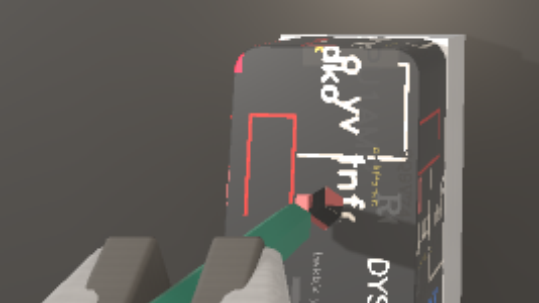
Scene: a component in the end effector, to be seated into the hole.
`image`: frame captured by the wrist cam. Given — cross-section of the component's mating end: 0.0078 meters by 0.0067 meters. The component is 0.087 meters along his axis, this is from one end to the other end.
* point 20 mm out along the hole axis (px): [282, 240]
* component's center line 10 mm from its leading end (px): [278, 236]
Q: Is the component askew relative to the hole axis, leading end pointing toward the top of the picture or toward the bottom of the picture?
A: down
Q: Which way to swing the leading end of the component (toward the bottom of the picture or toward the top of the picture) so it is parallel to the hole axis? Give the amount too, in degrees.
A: 5 degrees up
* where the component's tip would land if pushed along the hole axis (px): [309, 212]
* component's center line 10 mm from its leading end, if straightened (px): [269, 241]
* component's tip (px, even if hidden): [292, 224]
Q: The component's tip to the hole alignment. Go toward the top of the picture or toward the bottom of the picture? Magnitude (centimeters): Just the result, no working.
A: 0.09 cm up
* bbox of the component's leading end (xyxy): [276, 205, 308, 243]
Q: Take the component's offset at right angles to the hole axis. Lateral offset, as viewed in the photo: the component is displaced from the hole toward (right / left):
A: Left
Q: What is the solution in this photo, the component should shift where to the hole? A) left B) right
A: B
